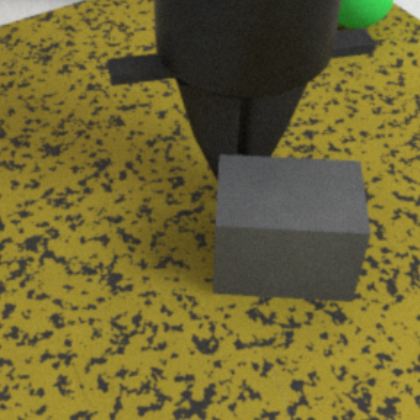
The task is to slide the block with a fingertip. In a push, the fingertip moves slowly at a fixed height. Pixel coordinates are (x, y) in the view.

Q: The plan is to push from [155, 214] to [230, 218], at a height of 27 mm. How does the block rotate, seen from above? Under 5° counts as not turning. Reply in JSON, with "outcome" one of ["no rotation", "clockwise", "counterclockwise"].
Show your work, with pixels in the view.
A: In the view, it goes mostly right.
The center of mass is at [285, 228]. Projected to the push's height, it's at [286, 221].
The push's line passes through the center of mass.
Pushing right, through the center of mass, slides it with almost no turn.
Answer: {"outcome": "no rotation"}
